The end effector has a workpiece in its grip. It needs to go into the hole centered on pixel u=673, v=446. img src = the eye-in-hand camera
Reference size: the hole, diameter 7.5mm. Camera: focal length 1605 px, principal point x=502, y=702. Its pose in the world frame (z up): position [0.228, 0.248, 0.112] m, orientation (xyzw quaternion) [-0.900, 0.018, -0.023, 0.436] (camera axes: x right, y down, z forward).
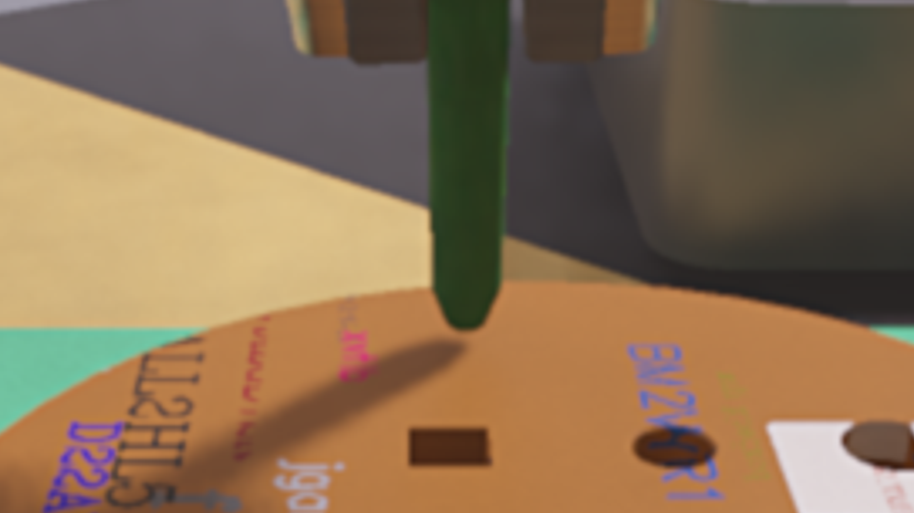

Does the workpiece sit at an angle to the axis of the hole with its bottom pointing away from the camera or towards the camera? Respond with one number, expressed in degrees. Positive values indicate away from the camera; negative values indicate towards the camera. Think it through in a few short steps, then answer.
If it were straight, the workpiece would be seen about 65° from end-on
It's seen about 48° from end-on
Its top leans 65 - 48 = 17° towards the camera, so its bottom points away from the camera
Answer: 17

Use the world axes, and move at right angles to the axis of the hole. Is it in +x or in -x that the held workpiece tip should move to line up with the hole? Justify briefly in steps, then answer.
Move right ≈ 19.9 mm, along [0.99, -0.11, 0.00]
Move away from the camera ≈ -19.6 mm, along [0.11, 0.99, 0.00]
x: 19.9 × 0.99 + -19.6 × 0.11 = 17.5 mm
Answer: +x

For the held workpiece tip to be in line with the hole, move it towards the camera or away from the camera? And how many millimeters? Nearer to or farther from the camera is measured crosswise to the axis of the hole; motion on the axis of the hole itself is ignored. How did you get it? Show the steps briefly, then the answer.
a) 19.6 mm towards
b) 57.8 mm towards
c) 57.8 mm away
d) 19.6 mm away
Bottom at x=465, y=317, hole at x=673, y=446
Gap along the axis ≈ 2.2 mm
Pushed straight in, it lands at x=465, y=338
Its miss has a component of 97.2 px away from the camera
Scale that way ≈ 4.97 px/mm
Offset = 97.2 / 4.97 = 19.6 mm
Answer: a

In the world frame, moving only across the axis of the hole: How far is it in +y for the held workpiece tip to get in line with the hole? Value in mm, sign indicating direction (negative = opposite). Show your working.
Move right ≈ 19.9 mm, along [0.99, -0.11, 0.00]
Move away from the camera ≈ -19.6 mm, along [0.11, 0.99, 0.00]
y: 19.9 × -0.11 + -19.6 × 0.99 = -21.6 mm
Answer: -21.6

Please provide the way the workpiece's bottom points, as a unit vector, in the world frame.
[0.01, 0.29, -0.96]

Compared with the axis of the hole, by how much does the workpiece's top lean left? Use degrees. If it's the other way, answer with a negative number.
-1

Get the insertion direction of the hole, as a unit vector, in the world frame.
[0.00, 0.00, -1.00]

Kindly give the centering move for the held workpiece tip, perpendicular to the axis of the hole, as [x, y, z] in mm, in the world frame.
[17.7, -21.6, 0.0]

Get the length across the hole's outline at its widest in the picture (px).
84

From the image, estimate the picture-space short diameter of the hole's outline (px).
41

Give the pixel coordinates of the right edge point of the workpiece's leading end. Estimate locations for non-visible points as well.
x=487, y=319

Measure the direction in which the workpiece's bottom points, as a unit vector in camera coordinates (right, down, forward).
[-0.03, 0.57, 0.82]

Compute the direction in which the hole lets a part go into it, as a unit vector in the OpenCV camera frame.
[-0.03, 0.78, 0.62]

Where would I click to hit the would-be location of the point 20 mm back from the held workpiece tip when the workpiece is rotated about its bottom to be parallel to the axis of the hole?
x=468, y=110
